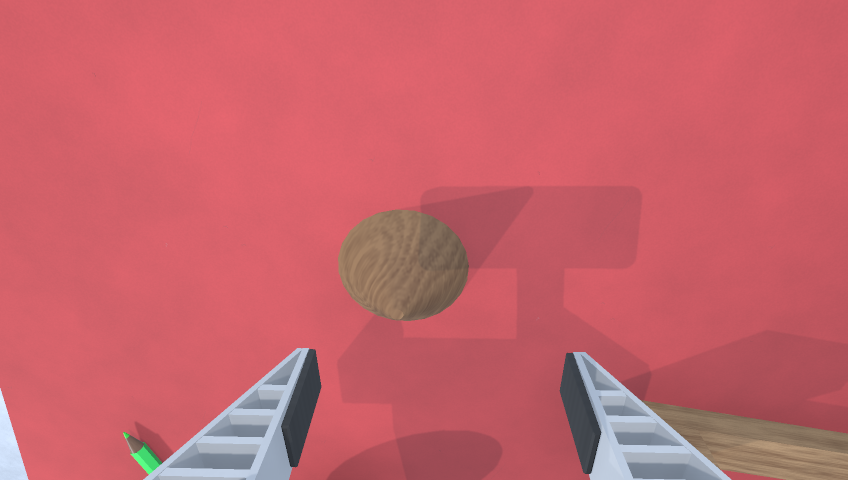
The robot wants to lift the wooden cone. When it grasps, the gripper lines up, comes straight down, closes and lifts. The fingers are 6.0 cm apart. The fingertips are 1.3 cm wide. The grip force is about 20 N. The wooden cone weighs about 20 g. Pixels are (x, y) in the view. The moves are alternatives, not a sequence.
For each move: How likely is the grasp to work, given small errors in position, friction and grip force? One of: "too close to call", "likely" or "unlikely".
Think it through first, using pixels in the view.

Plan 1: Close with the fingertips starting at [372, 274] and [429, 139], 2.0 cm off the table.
Way in: a finger hits the wooden cone at [380, 296].
Answer: unlikely

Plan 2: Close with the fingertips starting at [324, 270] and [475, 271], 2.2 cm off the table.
Way in: clear.
The fingers overlap it by 0.6 cm from their tips.
They meet a corner or a slope.
That's too steep for friction to hold.
Answer: unlikely
